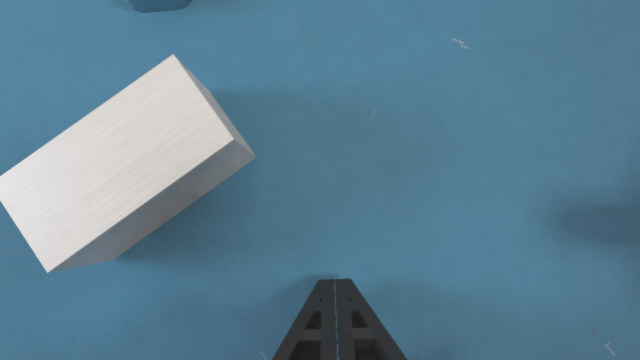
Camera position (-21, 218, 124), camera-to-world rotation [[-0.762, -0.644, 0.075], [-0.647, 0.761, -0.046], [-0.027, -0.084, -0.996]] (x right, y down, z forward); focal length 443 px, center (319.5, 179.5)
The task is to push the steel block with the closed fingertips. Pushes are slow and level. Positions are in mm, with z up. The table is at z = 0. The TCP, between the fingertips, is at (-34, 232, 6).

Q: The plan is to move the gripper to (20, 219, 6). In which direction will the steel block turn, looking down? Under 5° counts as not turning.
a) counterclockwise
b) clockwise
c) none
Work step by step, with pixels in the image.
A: The push goes from (335, 293) to (213, 123).
In the image, it goes mostly up.
The center of mass is at (139, 168). Projected to the push's height, it's at (153, 172).
The push's line passes right of the center of mass.
Pushing up, right of the center of mass, turns it counterclockwise.
Answer: a

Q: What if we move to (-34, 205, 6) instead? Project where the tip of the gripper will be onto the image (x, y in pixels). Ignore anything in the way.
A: (402, 213)
